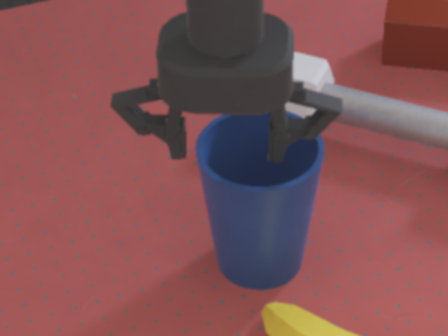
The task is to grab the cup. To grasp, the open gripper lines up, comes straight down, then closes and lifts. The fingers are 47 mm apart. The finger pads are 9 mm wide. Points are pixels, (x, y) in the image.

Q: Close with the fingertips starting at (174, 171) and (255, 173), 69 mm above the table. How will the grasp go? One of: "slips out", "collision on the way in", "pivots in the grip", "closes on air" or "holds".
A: holds
